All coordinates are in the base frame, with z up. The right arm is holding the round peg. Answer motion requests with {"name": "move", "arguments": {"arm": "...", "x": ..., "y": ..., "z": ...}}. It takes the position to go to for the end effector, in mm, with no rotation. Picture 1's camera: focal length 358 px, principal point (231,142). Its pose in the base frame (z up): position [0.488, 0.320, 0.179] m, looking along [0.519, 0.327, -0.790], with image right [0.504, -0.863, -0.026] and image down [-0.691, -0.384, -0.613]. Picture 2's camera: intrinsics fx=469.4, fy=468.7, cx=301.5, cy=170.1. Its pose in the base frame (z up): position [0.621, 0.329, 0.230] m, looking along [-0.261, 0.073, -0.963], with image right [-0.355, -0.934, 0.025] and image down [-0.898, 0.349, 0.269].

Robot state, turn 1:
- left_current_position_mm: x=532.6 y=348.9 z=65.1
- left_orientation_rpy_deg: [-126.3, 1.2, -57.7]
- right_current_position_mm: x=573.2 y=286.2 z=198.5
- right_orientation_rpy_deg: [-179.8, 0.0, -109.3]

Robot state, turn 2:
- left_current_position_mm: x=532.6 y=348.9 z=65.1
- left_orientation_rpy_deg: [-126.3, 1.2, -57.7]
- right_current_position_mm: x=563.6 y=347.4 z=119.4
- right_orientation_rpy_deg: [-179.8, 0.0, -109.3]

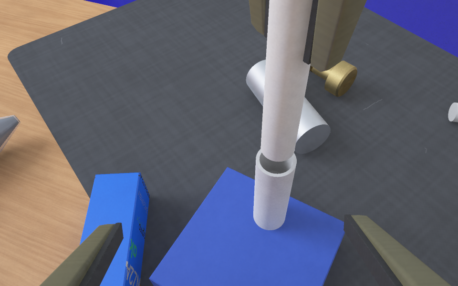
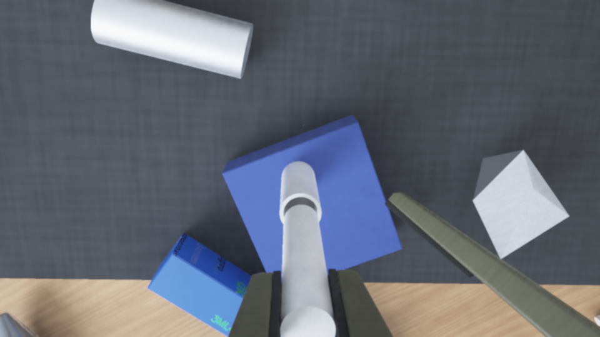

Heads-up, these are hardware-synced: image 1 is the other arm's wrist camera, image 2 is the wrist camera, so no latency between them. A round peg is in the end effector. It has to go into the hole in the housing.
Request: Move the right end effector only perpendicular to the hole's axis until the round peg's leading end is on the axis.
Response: {"name": "move", "arguments": {"arm": "right", "x": 563.6, "y": 347.4, "z": 119.4}}
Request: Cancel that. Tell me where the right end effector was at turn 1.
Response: x=573.2 y=286.2 z=198.5
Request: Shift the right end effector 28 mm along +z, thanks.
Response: {"name": "move", "arguments": {"arm": "right", "x": 563.6, "y": 347.4, "z": 147.4}}
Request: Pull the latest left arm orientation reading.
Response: [-126.3, 1.2, -57.7]
